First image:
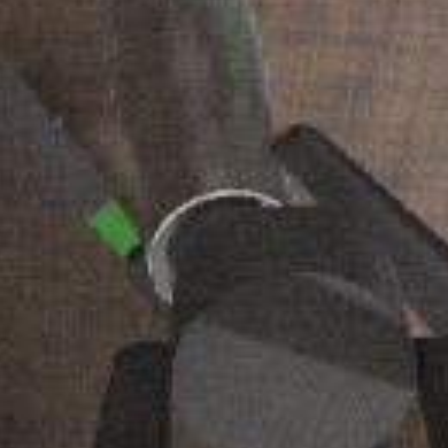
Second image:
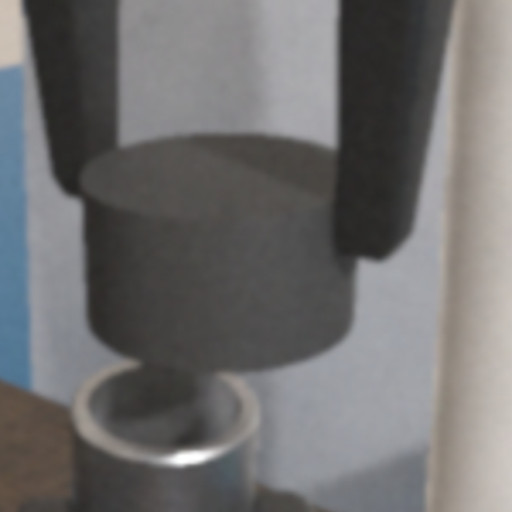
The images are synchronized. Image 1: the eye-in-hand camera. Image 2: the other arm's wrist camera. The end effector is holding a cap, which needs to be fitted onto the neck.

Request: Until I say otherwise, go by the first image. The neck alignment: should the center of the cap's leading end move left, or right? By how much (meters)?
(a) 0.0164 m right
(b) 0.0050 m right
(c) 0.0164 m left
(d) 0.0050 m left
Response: d
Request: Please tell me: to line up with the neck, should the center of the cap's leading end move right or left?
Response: left
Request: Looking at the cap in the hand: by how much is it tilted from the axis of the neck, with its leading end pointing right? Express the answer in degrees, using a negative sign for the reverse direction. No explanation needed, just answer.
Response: 4
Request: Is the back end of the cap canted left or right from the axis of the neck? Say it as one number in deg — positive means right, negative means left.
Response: -4
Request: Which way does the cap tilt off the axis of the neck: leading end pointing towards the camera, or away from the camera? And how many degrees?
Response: 5° away
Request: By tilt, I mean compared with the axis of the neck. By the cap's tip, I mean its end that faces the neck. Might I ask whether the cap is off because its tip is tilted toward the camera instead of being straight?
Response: No
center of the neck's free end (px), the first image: (228, 260)
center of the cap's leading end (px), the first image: (285, 302)
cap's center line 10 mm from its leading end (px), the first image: (291, 355)
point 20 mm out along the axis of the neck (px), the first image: (252, 371)
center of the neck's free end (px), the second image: (164, 404)
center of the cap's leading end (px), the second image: (219, 317)
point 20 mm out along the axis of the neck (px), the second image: (169, 217)
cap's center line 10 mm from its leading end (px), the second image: (219, 214)
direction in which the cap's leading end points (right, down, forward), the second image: [0.05, 0.88, 0.47]
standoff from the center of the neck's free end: 0.0106 m
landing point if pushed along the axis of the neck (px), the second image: (214, 413)
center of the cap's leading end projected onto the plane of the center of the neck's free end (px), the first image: (270, 246)
